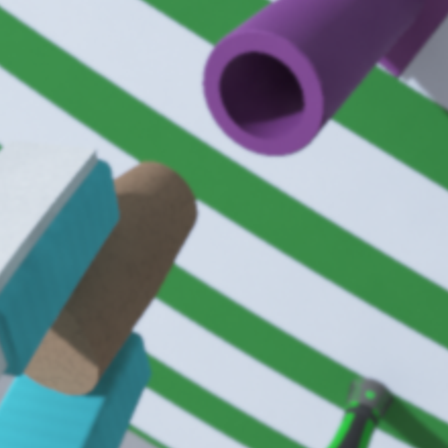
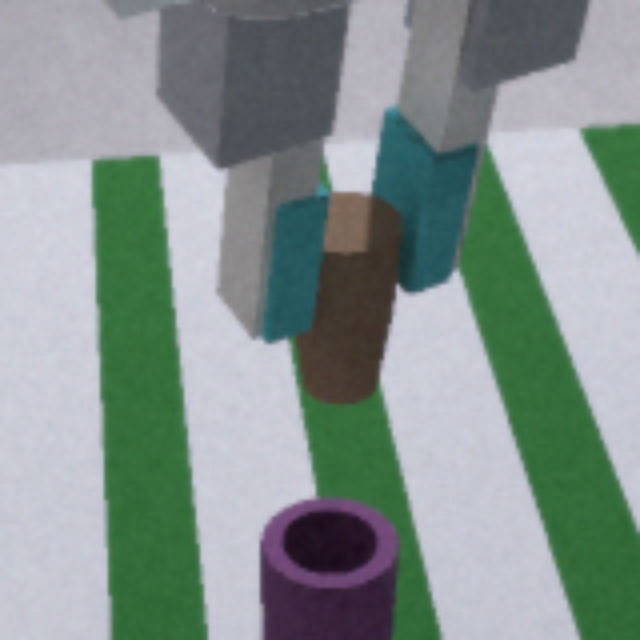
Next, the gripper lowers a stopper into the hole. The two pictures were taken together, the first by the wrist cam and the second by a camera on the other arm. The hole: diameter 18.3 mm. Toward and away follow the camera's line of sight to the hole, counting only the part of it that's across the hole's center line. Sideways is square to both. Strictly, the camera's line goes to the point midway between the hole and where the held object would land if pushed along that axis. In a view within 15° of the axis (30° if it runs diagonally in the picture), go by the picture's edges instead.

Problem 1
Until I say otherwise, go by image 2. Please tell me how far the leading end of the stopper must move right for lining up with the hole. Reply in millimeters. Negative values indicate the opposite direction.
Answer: -1

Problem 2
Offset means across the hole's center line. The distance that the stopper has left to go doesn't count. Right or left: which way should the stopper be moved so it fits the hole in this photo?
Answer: left

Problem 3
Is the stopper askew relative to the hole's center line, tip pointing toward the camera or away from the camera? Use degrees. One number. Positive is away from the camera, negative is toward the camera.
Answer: 0
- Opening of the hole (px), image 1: (261, 96)
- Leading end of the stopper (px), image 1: (160, 200)
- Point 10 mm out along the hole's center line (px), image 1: (237, 119)
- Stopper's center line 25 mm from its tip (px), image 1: (69, 301)
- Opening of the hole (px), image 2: (329, 541)
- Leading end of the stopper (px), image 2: (339, 381)
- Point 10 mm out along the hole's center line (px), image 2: (331, 502)
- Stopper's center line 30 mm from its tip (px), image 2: (344, 235)
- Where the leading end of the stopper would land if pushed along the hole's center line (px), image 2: (334, 543)
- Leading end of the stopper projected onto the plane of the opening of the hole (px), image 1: (265, 94)
